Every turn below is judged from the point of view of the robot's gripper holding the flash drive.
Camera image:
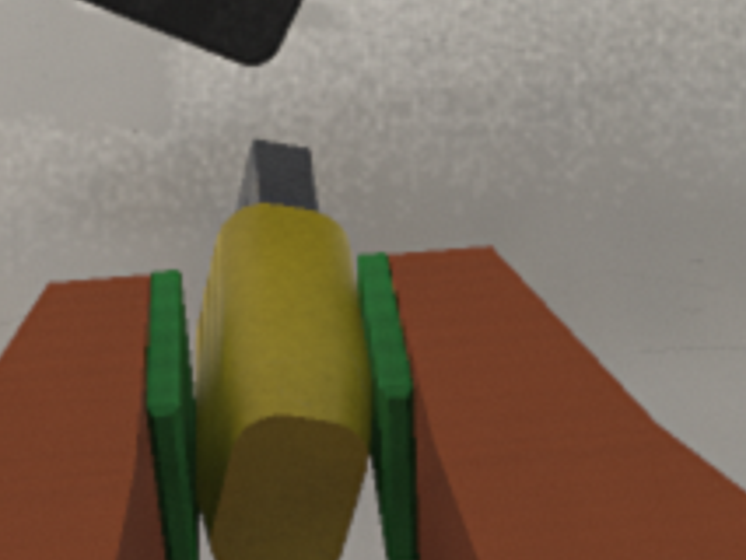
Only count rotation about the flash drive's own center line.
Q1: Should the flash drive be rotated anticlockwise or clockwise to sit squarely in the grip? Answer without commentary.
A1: Anticlockwise
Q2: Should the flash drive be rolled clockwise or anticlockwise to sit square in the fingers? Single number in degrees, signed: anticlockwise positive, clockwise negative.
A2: 16.1
